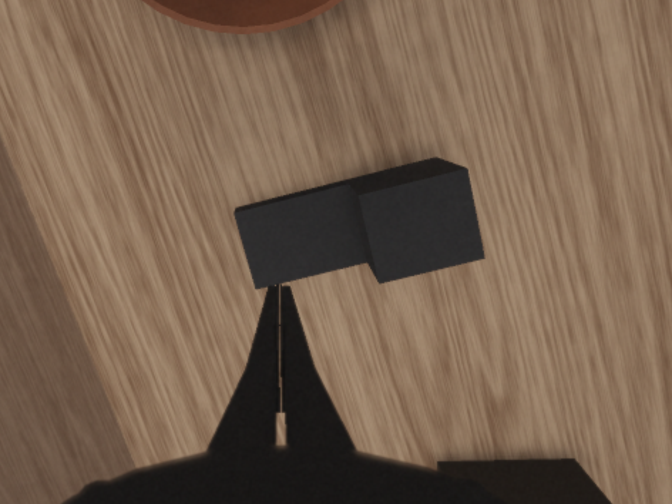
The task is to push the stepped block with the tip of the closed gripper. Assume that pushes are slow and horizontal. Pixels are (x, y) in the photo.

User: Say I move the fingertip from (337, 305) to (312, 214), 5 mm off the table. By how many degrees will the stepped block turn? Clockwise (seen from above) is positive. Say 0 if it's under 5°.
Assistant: 33
